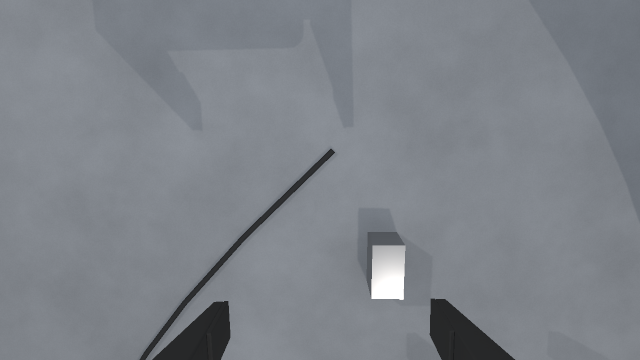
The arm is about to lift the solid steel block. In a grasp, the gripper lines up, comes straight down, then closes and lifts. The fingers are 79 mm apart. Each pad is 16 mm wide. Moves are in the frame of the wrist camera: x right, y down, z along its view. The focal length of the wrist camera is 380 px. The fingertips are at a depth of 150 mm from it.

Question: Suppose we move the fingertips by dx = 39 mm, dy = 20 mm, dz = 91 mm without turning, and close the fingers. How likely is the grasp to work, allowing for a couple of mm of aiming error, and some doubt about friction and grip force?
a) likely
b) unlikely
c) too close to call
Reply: c
